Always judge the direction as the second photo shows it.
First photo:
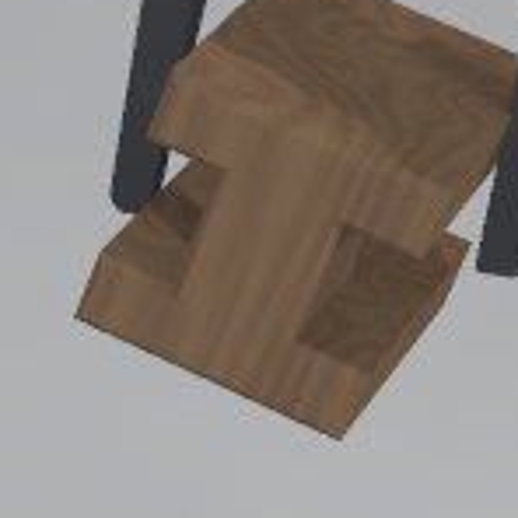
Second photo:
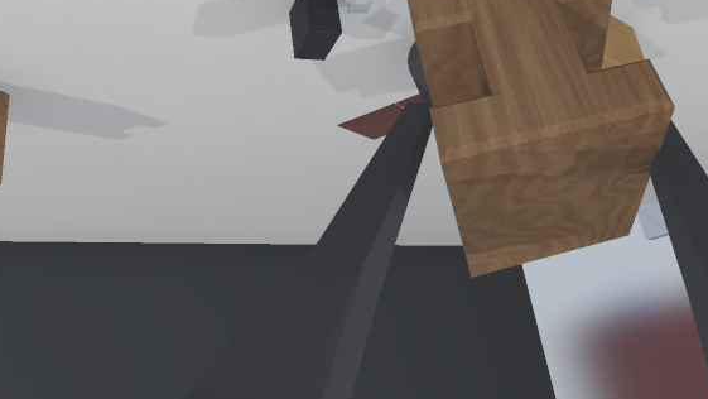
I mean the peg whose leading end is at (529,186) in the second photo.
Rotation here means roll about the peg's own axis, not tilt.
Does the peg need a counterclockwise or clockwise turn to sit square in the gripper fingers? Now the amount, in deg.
16° clockwise
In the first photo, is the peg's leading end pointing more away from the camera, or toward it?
toward
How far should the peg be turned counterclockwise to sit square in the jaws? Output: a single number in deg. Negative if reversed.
-16
